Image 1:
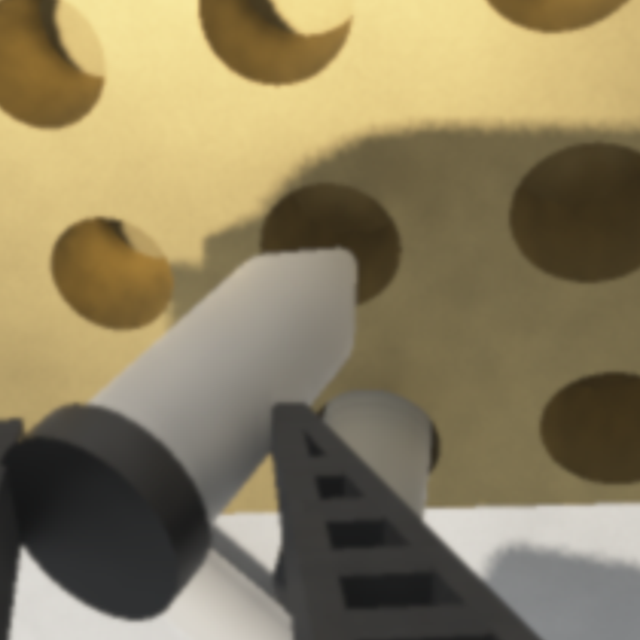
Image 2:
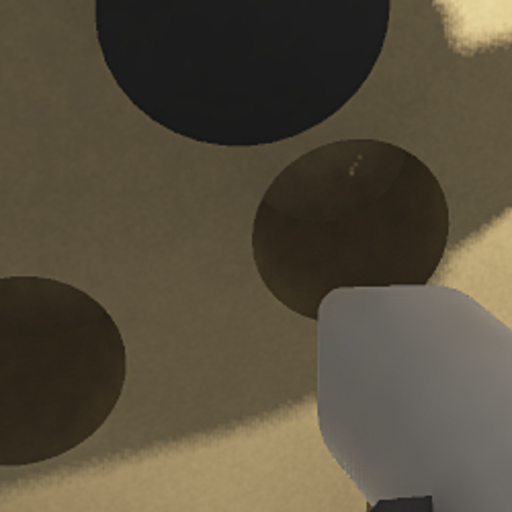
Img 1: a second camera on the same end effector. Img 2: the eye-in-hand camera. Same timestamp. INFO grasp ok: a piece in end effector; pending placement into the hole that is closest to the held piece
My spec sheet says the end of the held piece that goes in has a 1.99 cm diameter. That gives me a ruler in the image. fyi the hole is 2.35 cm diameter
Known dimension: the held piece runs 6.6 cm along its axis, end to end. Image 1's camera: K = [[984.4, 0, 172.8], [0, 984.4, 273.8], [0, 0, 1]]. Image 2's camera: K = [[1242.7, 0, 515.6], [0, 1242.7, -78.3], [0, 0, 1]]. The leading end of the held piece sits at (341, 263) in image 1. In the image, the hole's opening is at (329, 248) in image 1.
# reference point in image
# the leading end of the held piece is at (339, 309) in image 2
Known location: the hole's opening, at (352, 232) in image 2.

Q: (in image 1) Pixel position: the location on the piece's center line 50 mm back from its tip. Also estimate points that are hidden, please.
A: (164, 446)

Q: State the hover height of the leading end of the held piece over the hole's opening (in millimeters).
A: 11.1 mm

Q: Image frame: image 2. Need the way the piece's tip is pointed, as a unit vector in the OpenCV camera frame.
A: [-0.52, -0.14, 0.84]

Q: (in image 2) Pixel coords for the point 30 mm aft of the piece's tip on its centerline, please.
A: (472, 443)

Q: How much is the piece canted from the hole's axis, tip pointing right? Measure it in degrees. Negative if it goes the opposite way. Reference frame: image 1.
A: 16

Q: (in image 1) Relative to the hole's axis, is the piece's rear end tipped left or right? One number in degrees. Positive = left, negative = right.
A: 16

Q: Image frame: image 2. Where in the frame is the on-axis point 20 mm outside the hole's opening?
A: (377, 315)

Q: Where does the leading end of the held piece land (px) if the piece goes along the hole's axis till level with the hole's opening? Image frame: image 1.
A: (350, 231)

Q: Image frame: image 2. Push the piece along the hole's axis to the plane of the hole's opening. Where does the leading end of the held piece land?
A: (327, 263)

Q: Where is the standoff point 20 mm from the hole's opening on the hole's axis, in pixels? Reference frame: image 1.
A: (310, 309)

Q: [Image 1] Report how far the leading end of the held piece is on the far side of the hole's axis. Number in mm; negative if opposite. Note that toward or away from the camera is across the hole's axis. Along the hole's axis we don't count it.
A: -4.0

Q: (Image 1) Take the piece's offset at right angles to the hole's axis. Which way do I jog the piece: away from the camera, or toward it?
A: away

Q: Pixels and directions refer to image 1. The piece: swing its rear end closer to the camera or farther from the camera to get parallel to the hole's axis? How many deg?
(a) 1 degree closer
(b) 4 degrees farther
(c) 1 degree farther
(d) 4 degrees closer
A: d

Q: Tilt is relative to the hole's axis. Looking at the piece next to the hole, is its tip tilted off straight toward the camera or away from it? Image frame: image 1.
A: Its tip is tilted off toward the camera.

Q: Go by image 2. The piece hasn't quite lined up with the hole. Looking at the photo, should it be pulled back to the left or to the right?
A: It should be pulled back to the right.

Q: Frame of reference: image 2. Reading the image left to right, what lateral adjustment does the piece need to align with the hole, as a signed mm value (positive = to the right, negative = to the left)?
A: +3.7 mm
